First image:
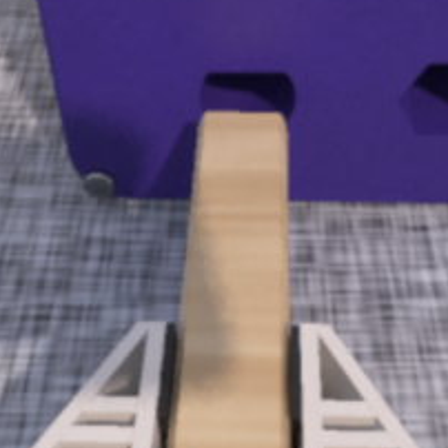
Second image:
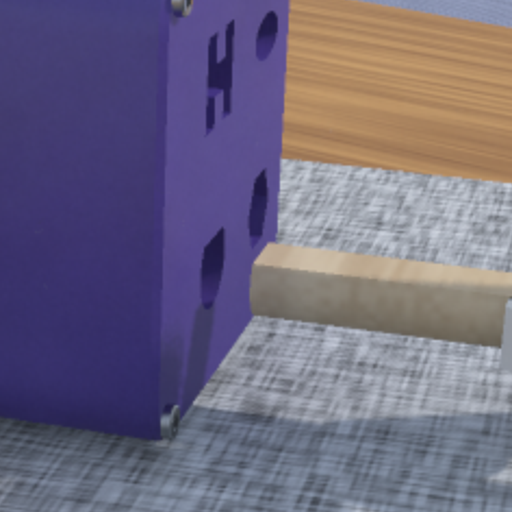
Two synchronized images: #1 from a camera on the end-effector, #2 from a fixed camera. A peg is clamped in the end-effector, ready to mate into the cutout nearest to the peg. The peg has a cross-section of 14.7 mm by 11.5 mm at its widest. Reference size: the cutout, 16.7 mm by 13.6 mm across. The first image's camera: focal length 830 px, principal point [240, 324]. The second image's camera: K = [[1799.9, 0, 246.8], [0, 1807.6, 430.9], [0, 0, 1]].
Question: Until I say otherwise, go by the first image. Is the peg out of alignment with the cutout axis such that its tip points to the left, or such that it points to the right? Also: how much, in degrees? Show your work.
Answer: Tip at [242, 133]
50 mm back along its center line: [232, 373]
If it were straight, that would be at [231, 374]
The difference has a component of 0.5 px to the right
At about 7.84 px/mm, that's 0.5 / 7.84 = 0.1 mm
Its rear end leans asin(0.1 / 50) = 0° that way
Answer: 0°
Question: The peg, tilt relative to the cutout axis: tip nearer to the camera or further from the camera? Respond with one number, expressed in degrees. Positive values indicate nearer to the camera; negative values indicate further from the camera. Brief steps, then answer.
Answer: Tip at [242, 133]
50 mm back along its center line: [232, 373]
If it were straight, that would be at [231, 374]
The difference has a component of 0.7 px nearer to the camera
At about 4.71 px/mm, that's 0.7 / 4.71 = 0.1 mm
Its rear end leans asin(0.1 / 50) = 0° that way
Answer: 0
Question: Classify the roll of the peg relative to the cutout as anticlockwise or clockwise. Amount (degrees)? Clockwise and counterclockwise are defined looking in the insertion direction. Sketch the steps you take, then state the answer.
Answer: Across its tip, its midline runs from [198, 133] to [286, 134]
Matched to the cutout, that would run from [198, 133] to [286, 134]
So it's rolled about 0°
Answer: 0°
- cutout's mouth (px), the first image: [247, 98]
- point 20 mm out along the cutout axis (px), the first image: [244, 173]
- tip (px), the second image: [259, 275]
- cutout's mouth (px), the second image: [212, 264]
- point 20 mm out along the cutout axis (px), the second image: [320, 278]
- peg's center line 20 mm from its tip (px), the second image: [368, 289]
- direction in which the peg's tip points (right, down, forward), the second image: [-0.97, -0.14, 0.21]
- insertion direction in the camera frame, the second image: [-0.97, -0.14, 0.21]
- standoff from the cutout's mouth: 9.0 mm
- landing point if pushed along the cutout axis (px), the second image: [211, 268]
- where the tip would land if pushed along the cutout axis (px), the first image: [244, 102]
